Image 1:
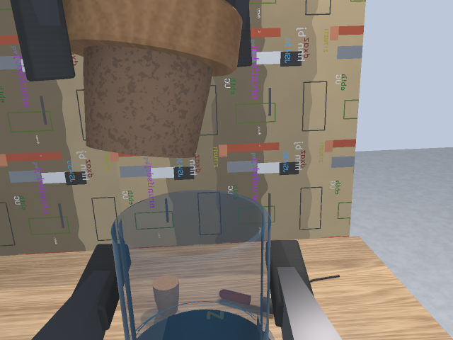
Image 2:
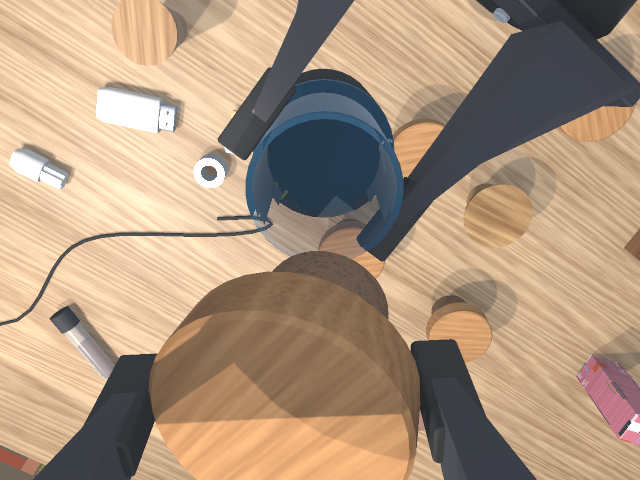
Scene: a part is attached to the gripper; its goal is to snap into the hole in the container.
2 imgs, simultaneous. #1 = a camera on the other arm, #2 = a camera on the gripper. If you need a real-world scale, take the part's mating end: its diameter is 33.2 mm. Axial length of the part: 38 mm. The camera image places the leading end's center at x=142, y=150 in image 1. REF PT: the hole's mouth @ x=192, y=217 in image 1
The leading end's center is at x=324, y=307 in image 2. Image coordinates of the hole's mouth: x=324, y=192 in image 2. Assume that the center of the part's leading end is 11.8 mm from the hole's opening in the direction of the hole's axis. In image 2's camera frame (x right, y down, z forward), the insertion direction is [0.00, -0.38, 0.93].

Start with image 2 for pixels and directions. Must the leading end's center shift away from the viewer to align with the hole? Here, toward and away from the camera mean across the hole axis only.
No
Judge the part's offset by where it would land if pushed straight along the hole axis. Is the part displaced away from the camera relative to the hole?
Yes
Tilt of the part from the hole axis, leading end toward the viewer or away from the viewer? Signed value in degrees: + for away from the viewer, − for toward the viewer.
-3.7
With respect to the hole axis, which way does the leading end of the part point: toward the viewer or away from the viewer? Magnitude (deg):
3.7° toward
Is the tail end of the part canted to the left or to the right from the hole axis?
Left
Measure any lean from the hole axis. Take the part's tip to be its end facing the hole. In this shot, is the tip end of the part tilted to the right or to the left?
It's tilted to the right.
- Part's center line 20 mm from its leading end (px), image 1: x=149, y=76
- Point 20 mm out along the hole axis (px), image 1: x=187, y=135
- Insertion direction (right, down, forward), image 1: [0.02, 0.95, 0.31]
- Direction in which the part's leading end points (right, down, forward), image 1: [-0.12, 0.99, 0.12]
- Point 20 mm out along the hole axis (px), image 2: x=325, y=221
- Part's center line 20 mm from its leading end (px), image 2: x=302, y=362
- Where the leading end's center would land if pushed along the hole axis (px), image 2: x=324, y=284
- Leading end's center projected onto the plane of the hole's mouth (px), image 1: x=146, y=189
